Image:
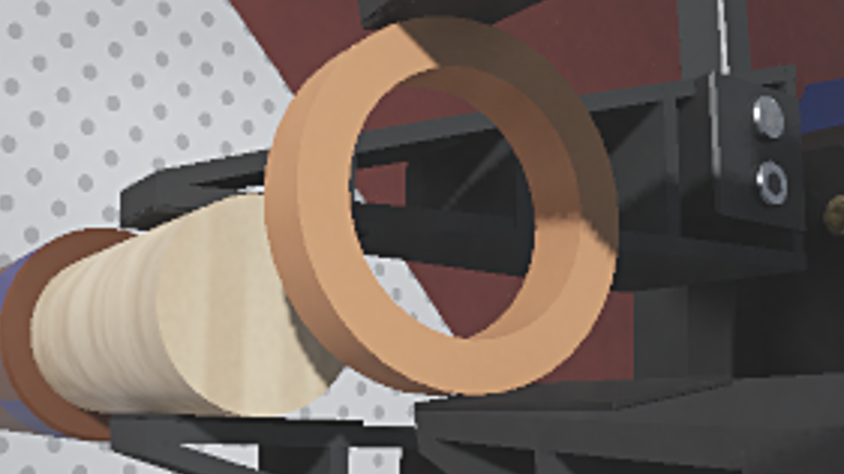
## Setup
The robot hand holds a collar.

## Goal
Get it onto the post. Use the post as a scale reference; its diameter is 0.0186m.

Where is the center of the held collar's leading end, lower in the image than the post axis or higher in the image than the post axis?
higher

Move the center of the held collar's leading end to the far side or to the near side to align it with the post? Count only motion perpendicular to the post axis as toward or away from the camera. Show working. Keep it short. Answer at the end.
Leading end at (430, 213), post at (262, 304)
Gap along the axis ≈ 8.8 mm
Pushed straight on, it lands at (375, 228)
Its miss has a component of 127.2 px to the far side
Scale that way ≈ 10.32 px/mm
Offset = 127.2 / 10.32 = 12.3 mm
=> near side

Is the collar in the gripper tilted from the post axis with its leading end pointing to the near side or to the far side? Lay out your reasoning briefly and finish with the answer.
Leading end at (430, 213)
10 mm back along its center line: (500, 192)
If it were straight, that would be at (504, 193)
The difference has a component of 3.4 px to the near side
At about 10.59 px/mm, that's 3.4 / 10.59 = 0.3 mm
Its rear end leans asin(0.3 / 10) = 2° that way, so its leading end points to the far side
=> far side
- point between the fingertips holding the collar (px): (446, 208)
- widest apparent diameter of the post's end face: 223 px
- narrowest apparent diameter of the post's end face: 201 px
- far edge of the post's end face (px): (356, 281)
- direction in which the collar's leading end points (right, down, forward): [-0.40, 0.06, 0.91]
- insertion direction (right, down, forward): [-0.44, 0.06, 0.90]
